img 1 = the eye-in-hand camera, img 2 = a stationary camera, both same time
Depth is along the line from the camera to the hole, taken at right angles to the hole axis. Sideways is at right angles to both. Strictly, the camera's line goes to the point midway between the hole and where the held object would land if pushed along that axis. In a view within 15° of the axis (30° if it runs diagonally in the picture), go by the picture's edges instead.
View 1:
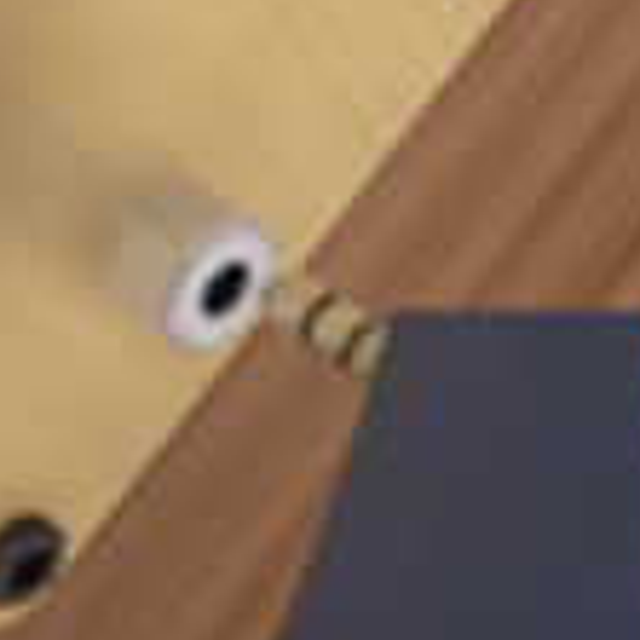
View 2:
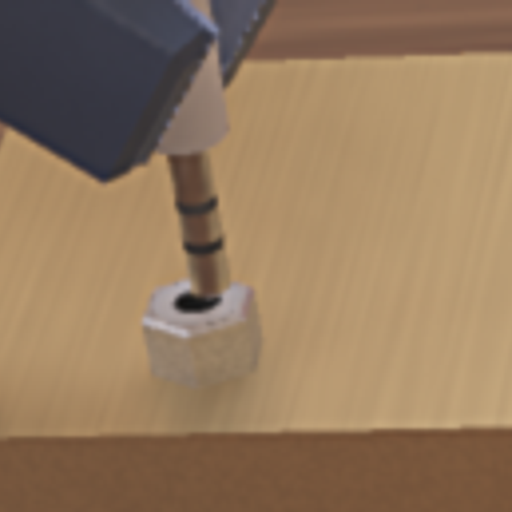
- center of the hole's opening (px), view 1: [224, 289]
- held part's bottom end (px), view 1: [273, 288]
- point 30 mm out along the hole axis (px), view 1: [594, 532]
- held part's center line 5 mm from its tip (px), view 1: [329, 324]
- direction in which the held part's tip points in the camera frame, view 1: [-0.80, -0.42, 0.43]
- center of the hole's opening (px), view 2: [197, 301]
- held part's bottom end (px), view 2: [212, 291]
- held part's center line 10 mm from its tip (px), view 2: [192, 179]
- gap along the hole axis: 1.8 mm
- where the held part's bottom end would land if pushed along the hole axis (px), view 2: [215, 310]
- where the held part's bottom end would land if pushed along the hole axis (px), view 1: [254, 275]
